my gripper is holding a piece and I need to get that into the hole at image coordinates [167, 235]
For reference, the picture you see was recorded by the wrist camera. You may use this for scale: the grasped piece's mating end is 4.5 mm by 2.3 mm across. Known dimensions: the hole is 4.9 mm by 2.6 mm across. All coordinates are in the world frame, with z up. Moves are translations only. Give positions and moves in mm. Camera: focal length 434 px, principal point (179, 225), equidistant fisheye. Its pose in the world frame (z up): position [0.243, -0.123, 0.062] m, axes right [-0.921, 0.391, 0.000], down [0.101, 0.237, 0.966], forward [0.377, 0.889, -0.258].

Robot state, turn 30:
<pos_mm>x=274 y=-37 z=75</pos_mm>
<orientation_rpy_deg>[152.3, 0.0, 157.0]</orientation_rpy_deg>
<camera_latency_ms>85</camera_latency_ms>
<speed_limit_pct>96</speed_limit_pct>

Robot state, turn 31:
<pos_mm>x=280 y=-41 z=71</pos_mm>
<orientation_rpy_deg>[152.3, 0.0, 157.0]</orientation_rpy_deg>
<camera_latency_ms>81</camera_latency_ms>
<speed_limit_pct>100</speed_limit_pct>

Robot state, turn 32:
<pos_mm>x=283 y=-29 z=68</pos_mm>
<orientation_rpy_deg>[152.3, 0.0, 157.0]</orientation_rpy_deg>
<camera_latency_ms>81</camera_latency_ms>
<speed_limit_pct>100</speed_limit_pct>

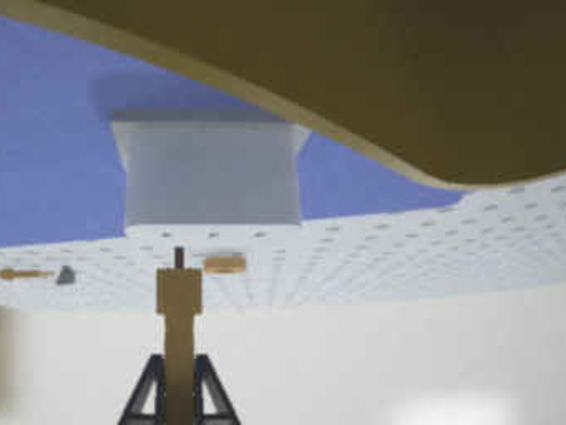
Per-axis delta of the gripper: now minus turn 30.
x=9 y=8 z=-7
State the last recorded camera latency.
81 ms
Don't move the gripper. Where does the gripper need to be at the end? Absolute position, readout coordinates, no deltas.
x=283 y=-29 z=68
